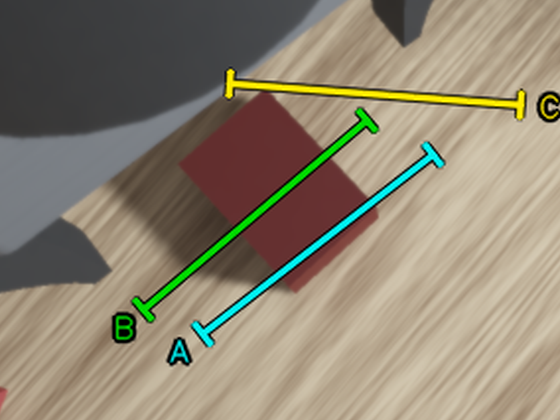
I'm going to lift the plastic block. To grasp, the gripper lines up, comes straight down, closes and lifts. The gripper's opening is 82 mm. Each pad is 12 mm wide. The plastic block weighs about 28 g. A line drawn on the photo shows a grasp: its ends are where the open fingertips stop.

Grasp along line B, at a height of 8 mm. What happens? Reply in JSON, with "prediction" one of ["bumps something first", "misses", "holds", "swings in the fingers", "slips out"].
{"prediction": "holds"}
